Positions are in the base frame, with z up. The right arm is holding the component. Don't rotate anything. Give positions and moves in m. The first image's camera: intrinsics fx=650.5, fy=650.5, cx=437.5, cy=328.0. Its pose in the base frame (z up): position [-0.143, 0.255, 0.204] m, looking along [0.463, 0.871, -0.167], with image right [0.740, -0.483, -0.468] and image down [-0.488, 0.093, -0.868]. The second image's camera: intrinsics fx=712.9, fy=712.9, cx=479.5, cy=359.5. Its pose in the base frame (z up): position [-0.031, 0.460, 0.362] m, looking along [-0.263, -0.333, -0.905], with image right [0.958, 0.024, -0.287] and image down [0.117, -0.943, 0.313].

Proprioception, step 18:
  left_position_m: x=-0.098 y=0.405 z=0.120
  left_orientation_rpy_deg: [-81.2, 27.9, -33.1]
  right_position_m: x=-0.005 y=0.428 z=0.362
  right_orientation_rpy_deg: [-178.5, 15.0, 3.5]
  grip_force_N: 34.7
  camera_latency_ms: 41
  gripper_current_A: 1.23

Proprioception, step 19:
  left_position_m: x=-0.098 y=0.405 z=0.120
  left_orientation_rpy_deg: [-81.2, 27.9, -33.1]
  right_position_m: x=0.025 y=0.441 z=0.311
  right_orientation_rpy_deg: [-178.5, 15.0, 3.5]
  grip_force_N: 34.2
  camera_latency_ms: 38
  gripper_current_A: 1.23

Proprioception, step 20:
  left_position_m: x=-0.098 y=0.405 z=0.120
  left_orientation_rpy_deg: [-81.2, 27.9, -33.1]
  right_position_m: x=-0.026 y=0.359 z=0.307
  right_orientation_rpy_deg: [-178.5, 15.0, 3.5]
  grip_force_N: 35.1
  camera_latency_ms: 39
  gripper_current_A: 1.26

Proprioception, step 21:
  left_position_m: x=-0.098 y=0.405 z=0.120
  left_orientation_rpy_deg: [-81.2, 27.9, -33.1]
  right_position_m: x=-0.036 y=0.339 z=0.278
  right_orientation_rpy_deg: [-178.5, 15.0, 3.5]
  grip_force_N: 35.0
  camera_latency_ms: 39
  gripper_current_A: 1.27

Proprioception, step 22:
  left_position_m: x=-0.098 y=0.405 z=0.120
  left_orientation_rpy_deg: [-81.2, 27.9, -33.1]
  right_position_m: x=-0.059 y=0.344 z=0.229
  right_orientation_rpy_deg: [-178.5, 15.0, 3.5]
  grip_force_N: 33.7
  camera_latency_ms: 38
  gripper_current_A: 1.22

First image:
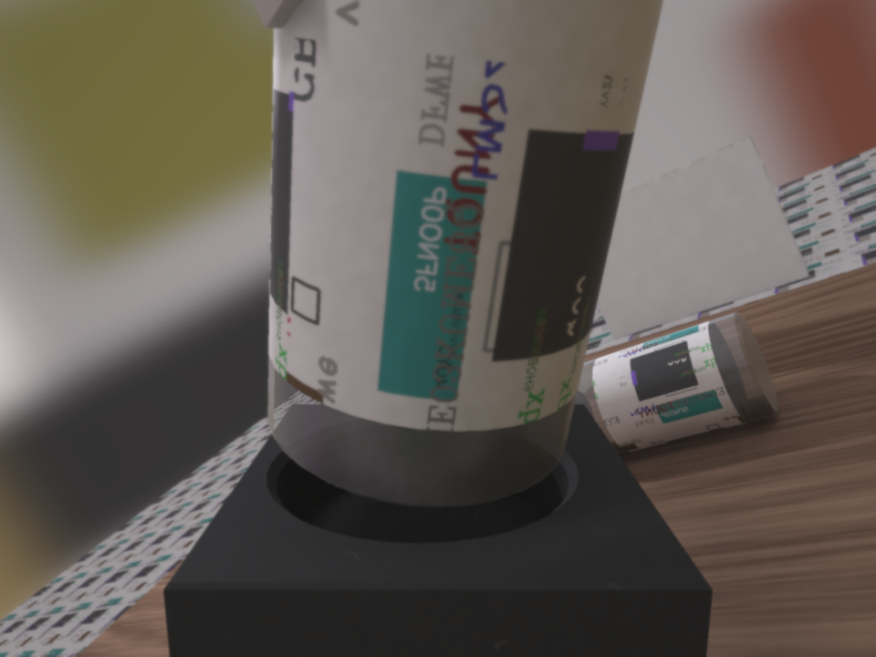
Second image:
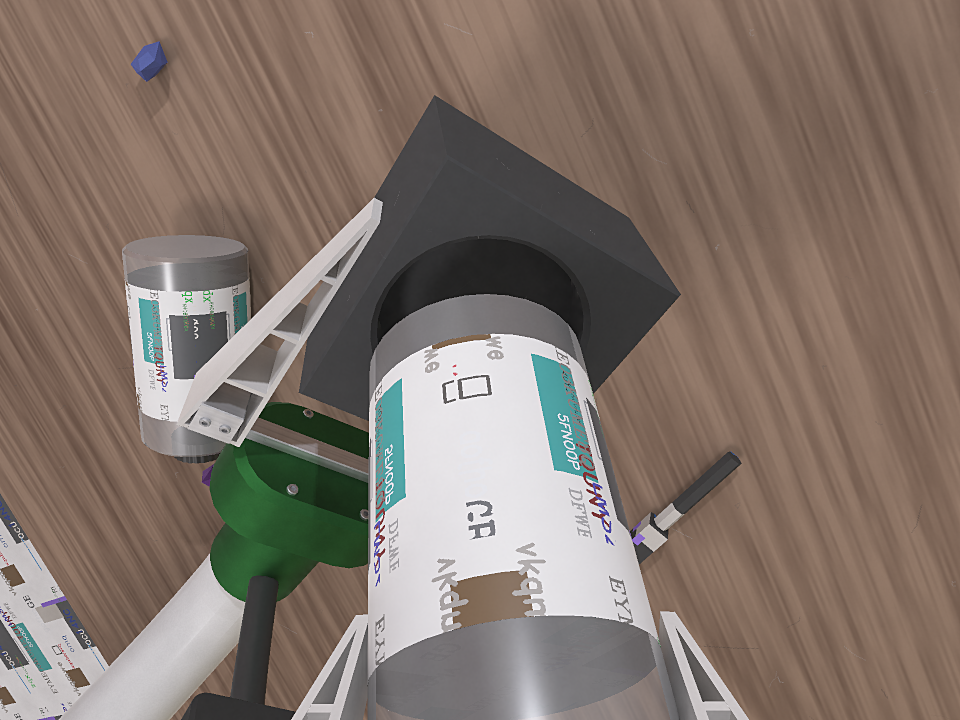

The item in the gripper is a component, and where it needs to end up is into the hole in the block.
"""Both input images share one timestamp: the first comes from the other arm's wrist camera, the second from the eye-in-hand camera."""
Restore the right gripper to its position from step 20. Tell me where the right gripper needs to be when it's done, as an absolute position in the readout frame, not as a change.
x=-0.026 y=0.359 z=0.307

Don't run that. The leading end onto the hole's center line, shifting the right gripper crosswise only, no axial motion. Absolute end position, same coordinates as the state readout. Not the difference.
x=-0.056 y=0.347 z=0.229

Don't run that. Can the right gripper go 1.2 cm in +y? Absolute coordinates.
x=-0.059 y=0.356 z=0.229
